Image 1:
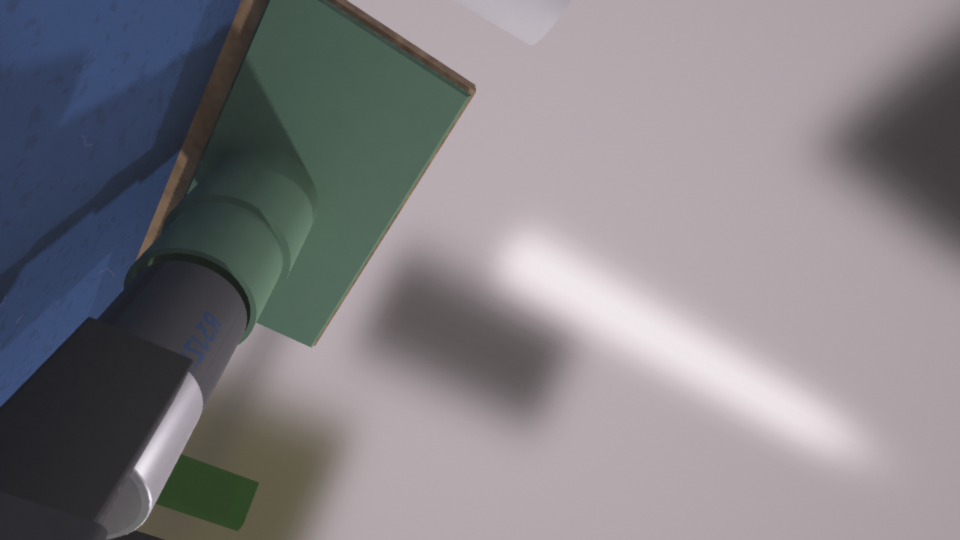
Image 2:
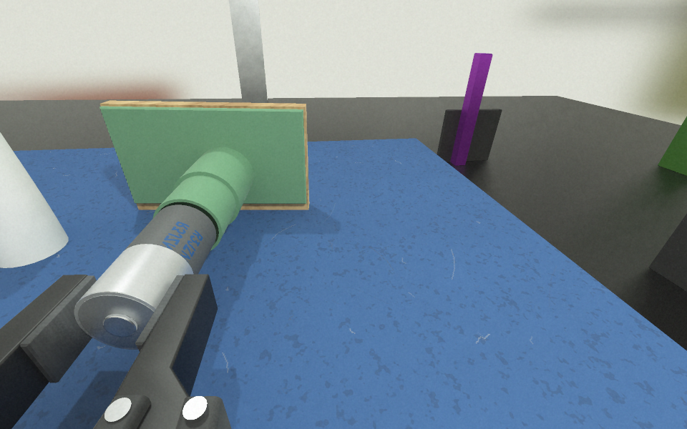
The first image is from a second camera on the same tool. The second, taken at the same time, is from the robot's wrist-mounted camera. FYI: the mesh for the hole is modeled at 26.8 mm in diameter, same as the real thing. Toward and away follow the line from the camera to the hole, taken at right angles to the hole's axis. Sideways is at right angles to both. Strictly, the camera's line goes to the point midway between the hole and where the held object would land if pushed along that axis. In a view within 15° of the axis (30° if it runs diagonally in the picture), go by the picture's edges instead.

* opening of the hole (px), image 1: (191, 303)
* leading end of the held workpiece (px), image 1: (189, 309)
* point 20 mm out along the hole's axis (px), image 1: (152, 359)
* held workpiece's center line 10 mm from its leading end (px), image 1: (170, 335)
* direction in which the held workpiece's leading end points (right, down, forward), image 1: [-0.03, -0.52, 0.85]
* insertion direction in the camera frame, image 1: [-0.03, -0.52, 0.85]
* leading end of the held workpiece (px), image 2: (186, 230)
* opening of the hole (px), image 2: (187, 228)
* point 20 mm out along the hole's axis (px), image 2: (167, 256)
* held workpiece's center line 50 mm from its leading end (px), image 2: (121, 323)
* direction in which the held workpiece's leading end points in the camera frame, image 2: [-0.04, -0.52, 0.86]
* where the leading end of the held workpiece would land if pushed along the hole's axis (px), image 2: (187, 227)
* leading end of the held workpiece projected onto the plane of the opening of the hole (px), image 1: (192, 304)
